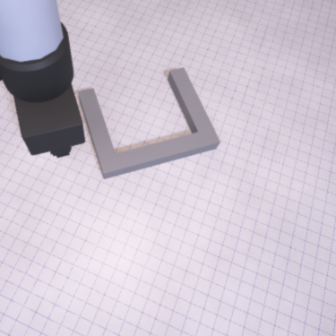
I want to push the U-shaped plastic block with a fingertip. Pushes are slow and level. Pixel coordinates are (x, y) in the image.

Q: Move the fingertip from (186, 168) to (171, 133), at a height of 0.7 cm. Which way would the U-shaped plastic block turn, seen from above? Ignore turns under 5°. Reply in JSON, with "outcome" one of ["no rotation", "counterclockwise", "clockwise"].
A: {"outcome": "counterclockwise"}
